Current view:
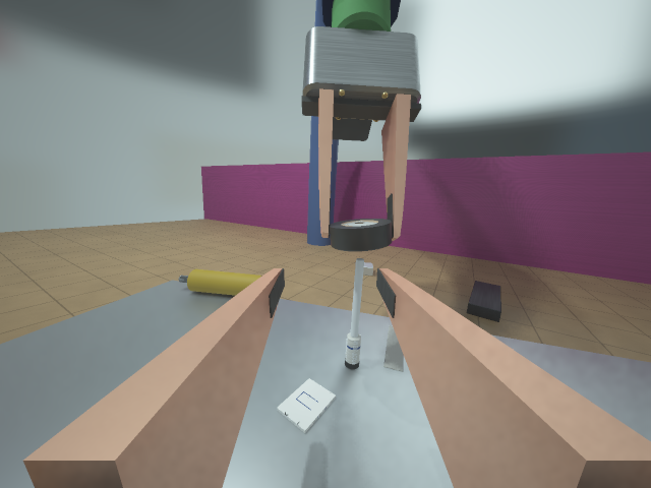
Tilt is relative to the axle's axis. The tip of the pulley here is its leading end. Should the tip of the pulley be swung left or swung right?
It should be swung left.
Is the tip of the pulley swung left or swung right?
It's swung right.
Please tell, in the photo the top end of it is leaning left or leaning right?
left
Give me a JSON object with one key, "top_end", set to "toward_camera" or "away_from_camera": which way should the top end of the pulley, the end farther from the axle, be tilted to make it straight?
{"top_end": "away_from_camera"}
